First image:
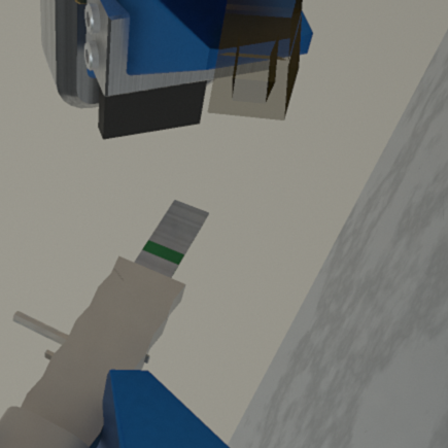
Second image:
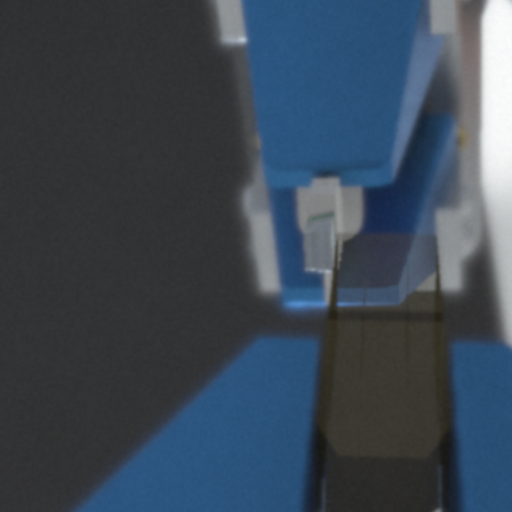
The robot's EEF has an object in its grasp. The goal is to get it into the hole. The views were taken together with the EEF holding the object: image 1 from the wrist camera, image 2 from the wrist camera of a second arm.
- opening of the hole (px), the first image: (251,91)
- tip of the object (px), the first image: (190,213)
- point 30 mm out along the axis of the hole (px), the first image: (231,258)
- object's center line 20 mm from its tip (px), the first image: (118,329)
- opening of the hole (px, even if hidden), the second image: (386,288)
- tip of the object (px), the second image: (318,250)
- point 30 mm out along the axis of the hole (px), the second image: (388,158)
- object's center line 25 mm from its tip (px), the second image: (326,214)
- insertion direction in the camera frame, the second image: [-0.04, 0.37, -0.93]
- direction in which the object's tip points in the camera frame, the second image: [-0.01, 0.11, -0.99]
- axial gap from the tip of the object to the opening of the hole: 17.1 mm
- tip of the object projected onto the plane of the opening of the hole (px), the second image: (304,338)
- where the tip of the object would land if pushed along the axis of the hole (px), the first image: (205,128)
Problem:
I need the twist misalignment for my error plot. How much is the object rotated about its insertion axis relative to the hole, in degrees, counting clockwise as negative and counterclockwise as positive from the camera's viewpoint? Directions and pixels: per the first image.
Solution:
-3°
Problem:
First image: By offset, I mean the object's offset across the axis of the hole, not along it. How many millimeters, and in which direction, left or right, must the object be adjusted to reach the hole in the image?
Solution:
5.1 mm, right
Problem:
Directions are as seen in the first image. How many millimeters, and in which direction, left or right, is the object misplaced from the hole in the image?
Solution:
5.1 mm, left
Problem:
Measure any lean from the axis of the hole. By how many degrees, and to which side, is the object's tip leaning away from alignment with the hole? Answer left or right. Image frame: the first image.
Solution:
16 degrees, right
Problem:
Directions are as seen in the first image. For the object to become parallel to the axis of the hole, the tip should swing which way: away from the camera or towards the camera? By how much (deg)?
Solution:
1° away
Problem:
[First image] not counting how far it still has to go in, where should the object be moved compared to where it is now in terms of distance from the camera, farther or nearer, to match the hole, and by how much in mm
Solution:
nearer, 6.5 mm
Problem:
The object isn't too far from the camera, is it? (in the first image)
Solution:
Yes, it is.
